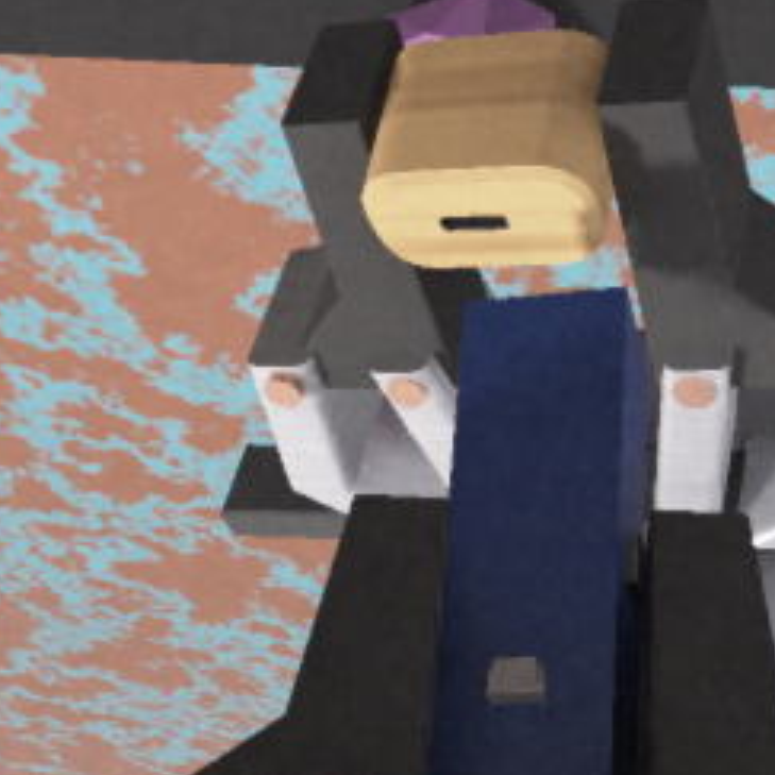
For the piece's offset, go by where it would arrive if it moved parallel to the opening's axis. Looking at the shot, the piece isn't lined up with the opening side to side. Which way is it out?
Right

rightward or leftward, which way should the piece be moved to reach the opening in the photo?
leftward

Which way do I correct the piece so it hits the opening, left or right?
left

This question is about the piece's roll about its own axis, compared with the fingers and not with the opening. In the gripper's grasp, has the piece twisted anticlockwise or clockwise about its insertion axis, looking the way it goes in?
Anticlockwise

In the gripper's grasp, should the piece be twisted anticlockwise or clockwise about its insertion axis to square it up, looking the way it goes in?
Clockwise

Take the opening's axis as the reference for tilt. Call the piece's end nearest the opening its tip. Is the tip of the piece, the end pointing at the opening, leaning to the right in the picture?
No

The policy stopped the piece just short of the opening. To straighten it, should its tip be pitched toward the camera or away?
Its tip should be pitched toward the camera.

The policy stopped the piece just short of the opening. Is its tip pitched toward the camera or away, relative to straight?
Its tip is pitched away from the camera.

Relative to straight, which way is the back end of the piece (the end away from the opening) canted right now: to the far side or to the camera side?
Camera side
